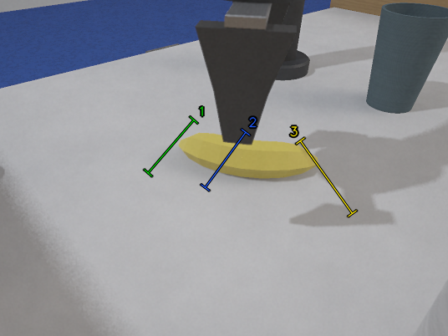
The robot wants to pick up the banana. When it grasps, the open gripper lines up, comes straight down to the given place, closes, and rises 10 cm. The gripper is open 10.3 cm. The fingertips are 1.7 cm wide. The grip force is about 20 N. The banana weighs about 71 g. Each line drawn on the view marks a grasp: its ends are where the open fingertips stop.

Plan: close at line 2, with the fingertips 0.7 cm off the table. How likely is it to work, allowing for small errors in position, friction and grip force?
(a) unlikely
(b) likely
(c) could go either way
b
